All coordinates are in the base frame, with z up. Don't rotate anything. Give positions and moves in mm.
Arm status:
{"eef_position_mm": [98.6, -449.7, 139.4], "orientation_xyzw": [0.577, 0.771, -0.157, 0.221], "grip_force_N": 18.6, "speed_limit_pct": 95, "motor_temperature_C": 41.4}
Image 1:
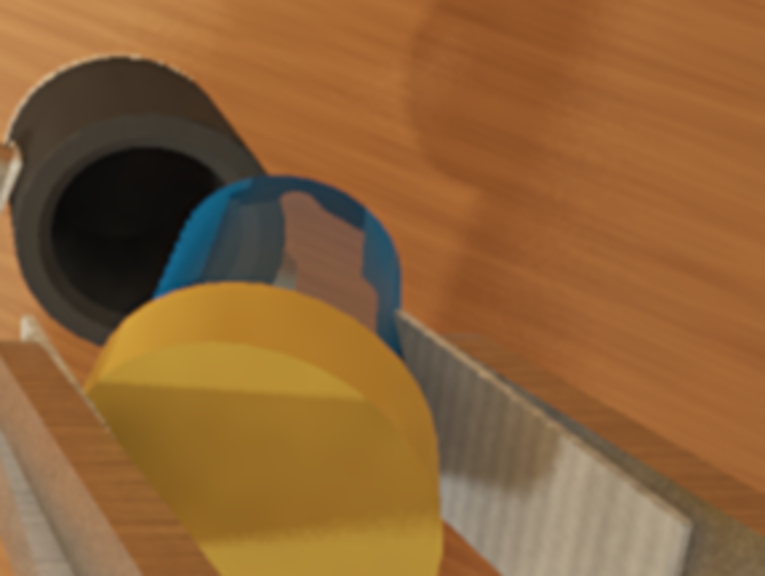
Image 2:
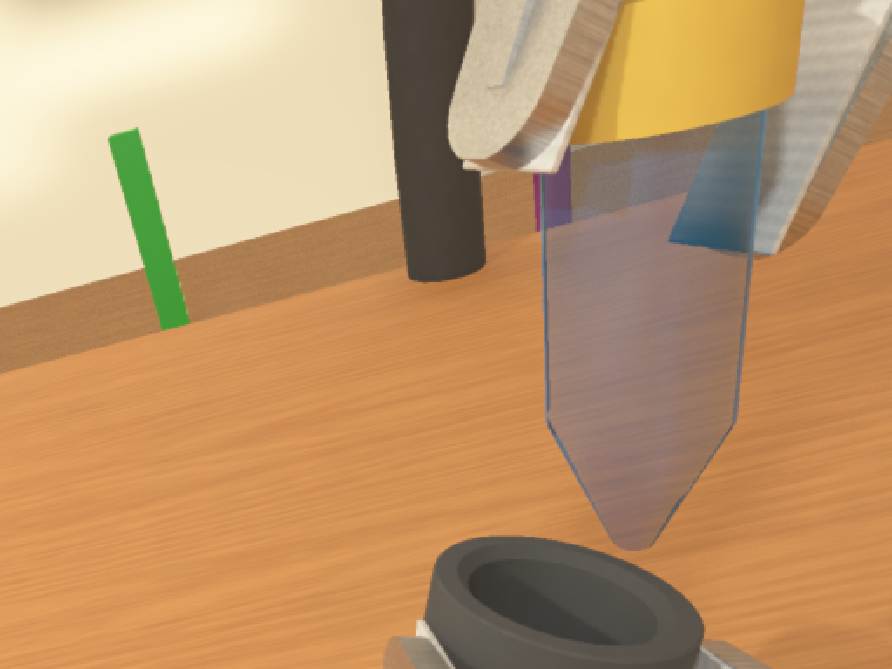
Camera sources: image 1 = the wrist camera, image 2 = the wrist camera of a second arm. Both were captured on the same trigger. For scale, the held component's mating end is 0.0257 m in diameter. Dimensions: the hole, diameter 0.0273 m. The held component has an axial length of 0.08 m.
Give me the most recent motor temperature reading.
41.4 C

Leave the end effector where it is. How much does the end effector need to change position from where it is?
[0.0, 0.0, 0.0]
